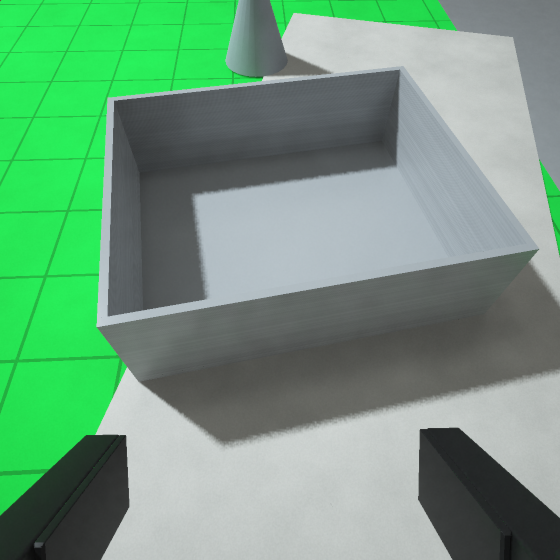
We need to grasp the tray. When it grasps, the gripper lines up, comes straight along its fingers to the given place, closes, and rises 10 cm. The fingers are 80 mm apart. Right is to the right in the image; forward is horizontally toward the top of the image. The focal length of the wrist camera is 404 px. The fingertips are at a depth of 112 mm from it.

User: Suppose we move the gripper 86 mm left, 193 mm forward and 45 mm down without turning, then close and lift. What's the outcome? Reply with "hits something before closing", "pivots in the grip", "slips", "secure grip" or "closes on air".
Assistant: secure grip
